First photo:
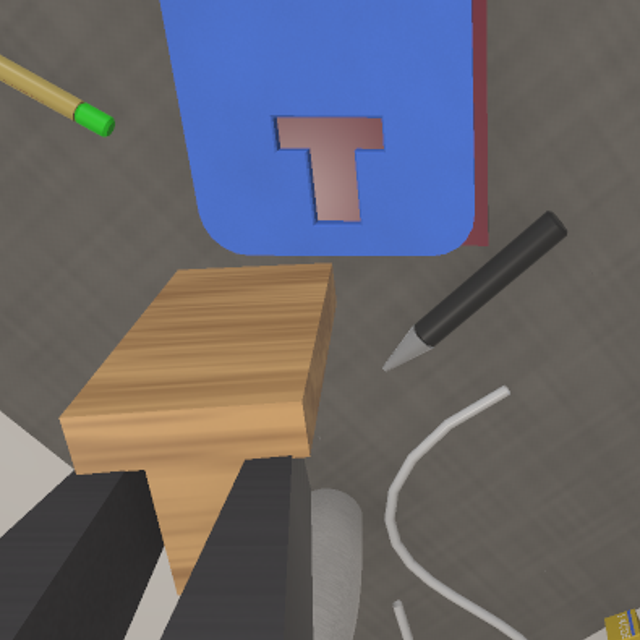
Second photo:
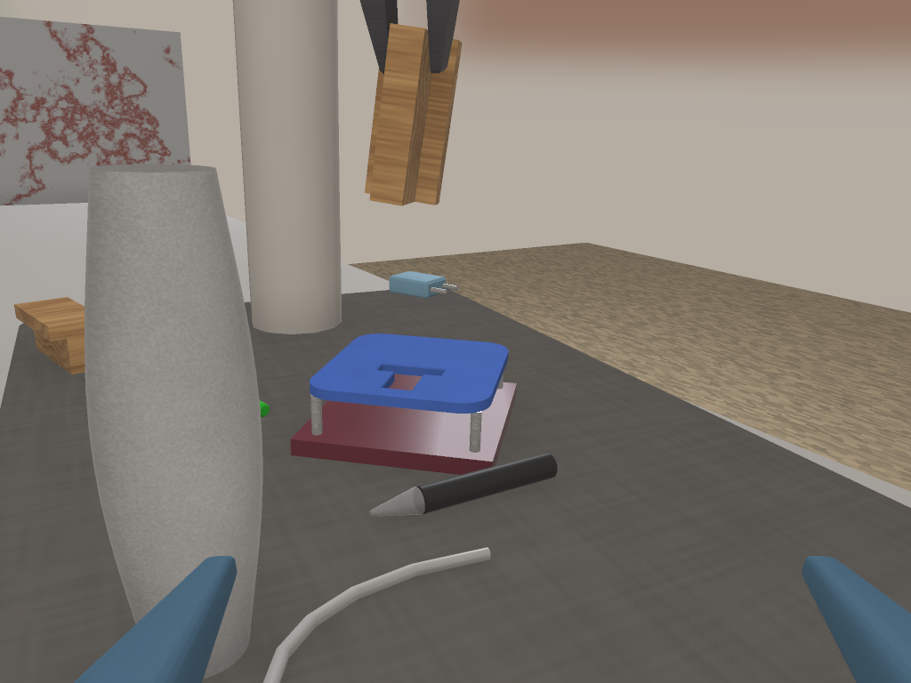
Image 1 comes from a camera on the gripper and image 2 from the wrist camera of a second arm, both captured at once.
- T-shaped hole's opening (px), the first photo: [332, 173]
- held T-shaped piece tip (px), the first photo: [267, 335]
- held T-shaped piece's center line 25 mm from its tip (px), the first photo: [249, 383]
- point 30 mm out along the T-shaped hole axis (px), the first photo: [312, 196]
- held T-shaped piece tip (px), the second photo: [395, 200]
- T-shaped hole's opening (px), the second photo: [405, 376]
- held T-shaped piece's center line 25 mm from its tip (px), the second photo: [403, 139]
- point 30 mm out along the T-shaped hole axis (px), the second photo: [406, 317]
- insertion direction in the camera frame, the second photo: [-0.03, 0.95, 0.30]
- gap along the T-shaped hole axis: 86.1 mm
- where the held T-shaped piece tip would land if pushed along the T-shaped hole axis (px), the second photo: [395, 389]
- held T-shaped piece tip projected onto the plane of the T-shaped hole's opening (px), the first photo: [336, 228]
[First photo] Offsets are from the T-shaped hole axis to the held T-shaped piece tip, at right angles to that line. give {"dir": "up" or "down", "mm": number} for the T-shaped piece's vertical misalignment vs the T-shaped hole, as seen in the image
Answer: {"dir": "down", "mm": 17.3}
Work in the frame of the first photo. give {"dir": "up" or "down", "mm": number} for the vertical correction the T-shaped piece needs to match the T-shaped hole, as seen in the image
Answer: {"dir": "up", "mm": 17.3}
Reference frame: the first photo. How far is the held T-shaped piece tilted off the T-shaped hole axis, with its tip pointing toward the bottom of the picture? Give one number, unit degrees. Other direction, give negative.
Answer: 1
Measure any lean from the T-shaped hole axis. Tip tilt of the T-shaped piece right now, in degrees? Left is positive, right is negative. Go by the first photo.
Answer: +7°
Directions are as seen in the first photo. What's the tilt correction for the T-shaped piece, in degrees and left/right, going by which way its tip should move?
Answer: 7° right
